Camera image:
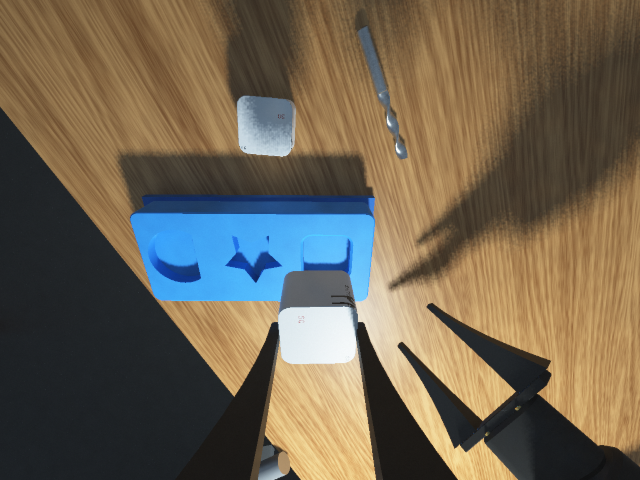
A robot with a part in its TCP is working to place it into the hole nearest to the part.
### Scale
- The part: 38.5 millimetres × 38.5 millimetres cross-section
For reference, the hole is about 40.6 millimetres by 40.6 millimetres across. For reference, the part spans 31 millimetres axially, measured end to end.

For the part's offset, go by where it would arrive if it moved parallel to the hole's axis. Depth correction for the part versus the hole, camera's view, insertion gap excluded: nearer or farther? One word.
farther
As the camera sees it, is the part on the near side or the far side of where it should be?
the near side
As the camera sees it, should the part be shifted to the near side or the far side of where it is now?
the far side
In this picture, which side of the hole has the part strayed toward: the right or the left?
It has strayed toward the left.
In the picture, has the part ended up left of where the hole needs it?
Yes
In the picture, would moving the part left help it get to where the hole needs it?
No
